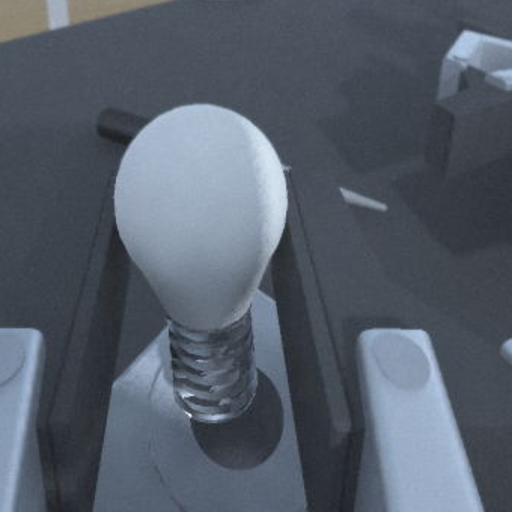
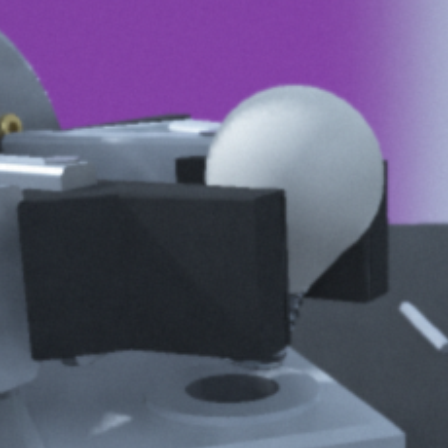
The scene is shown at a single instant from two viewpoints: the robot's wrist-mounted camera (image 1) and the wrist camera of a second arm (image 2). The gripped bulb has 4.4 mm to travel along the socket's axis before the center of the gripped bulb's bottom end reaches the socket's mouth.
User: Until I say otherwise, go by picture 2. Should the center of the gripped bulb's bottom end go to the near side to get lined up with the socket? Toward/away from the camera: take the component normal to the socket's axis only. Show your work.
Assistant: Picture 2: leading end at (243, 352), socket at (232, 388)
Picture 1: leading end at (214, 386), socket at (236, 410)
Let g be the gap along the axis, d the offset away from picture 2's camera, and s the offset to the right in picture 2
s ≈ 1.7 mm
In picture 2 it looks 4.9 mm out along the axis: 0.95 g + 0.31 d = 4.9
In picture 1 it looks -3.0 mm across the axis (right is positive): -0.81 d - 0.58 s = -3.0
Solving: g = 4.3 mm, d = 2.5 mm
So: Yes

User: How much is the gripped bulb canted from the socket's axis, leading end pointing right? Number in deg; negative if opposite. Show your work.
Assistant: Leading end at (243, 352)
30 mm back along its center line: (302, 150)
If it were straight, that would be at (240, 138)
The difference has a component of 61.7 px right
At about 7.49 px/mm, that's 61.7 / 7.49 = 8.2 mm
Its back end leans asin(8.2 / 30) = 16° that way, so its leading end points left
So: -16

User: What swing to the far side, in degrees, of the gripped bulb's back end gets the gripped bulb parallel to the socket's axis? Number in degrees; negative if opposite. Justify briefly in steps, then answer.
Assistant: If it were straight, the gripped bulb would be seen about 74° from end-on
It's seen about 69° from end-on
Its back end leans 74 - 69 = 5° to the near side, so its leading end points to the far side
So: 5
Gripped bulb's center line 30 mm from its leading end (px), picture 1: (198, 167)
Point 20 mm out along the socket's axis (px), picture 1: (236, 298)
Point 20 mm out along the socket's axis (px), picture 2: (229, 247)
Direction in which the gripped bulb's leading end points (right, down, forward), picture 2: [-0.29, 0.91, 0.30]
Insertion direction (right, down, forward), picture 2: [-0.01, 0.97, 0.24]
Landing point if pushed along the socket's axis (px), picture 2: (244, 382)
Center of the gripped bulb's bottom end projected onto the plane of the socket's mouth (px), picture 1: (215, 409)
